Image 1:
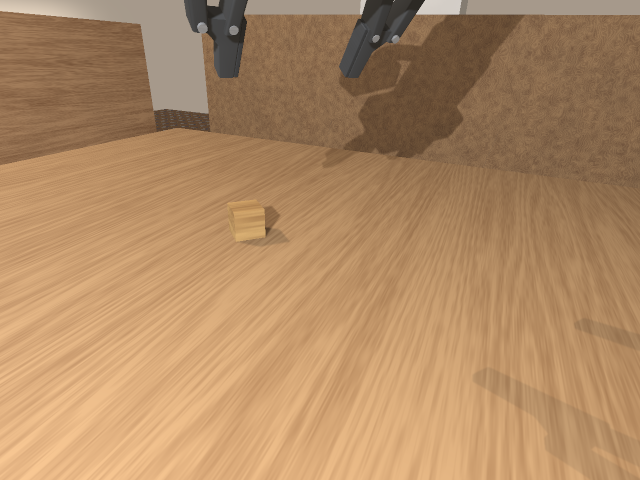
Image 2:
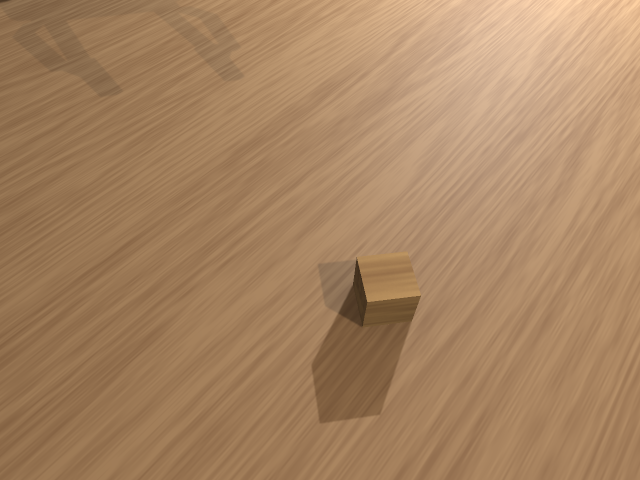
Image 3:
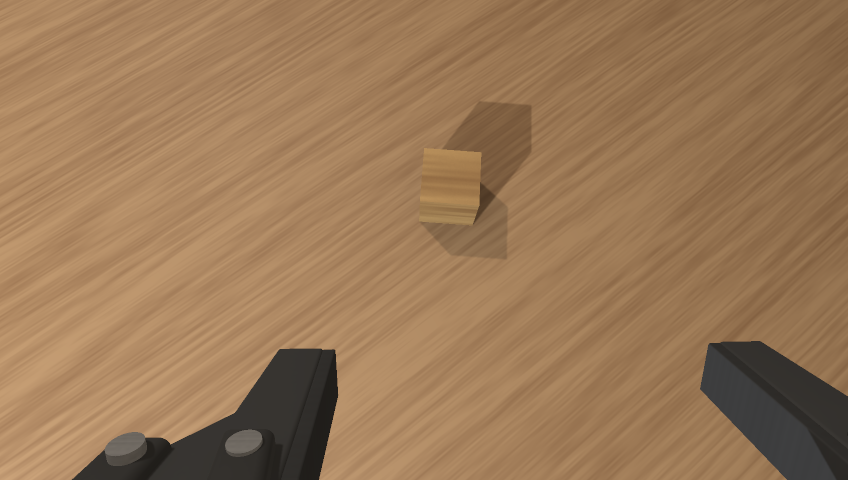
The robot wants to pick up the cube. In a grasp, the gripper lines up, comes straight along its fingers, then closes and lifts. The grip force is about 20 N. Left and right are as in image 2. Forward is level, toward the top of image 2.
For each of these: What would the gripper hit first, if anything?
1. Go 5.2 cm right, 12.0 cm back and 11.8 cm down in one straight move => Nothing
